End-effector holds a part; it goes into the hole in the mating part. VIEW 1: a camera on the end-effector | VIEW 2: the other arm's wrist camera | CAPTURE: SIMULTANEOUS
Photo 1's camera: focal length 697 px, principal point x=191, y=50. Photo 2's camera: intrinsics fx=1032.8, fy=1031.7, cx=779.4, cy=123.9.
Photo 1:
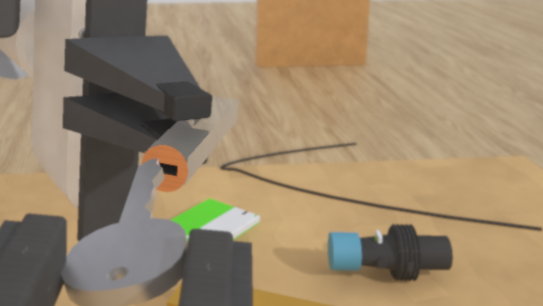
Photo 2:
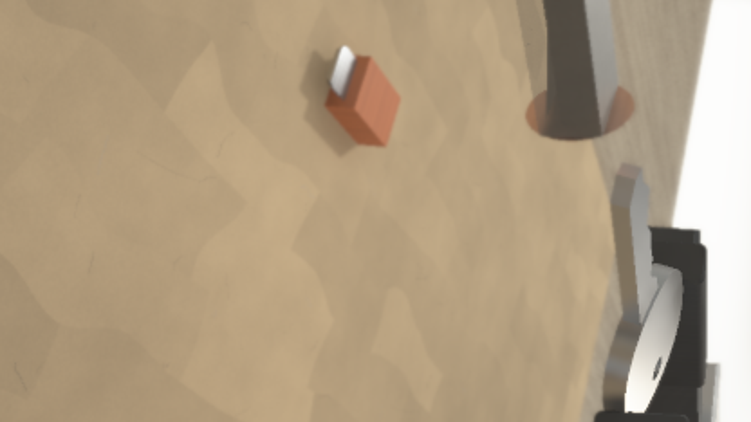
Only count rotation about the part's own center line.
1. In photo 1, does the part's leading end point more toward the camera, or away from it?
away

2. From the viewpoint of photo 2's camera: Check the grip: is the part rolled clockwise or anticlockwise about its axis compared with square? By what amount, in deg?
clockwise, 15°

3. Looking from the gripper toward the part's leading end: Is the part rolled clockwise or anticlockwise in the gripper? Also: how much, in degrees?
anticlockwise, 15°
